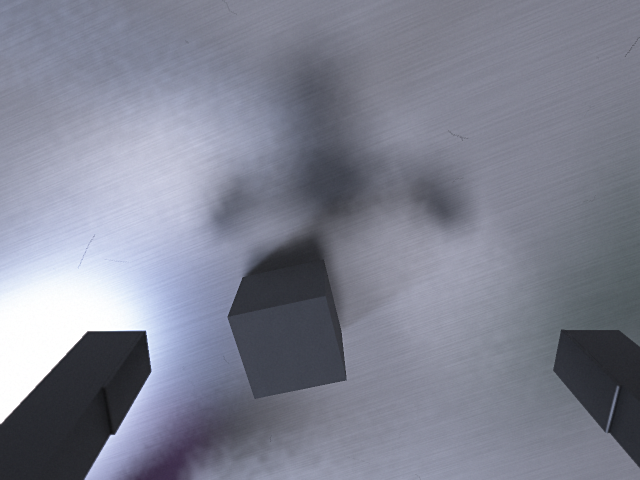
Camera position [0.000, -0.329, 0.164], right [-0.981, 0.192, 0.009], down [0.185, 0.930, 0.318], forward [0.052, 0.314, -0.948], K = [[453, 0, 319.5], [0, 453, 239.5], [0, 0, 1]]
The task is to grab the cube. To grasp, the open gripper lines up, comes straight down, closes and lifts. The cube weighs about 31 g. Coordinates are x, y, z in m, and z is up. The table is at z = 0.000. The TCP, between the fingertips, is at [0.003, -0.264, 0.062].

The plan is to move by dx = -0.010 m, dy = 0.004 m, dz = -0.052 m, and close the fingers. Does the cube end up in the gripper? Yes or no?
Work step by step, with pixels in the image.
Open fingertips: [227, 278] and [512, 278]
Their height above the table: 0.009 m
Way in: clear.
The fingers overlap it by 0.023 m from their tips.
They meet a corner or a slope.
That's too steep for friction to hold.
Answer: No

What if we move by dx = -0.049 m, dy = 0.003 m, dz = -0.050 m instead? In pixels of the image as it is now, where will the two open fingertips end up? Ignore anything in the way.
[332, 258] and [625, 258]

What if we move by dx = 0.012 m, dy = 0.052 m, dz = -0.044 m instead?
[200, 408] and [473, 407]

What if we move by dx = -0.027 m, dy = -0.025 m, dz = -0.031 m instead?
[243, 209] and [591, 210]
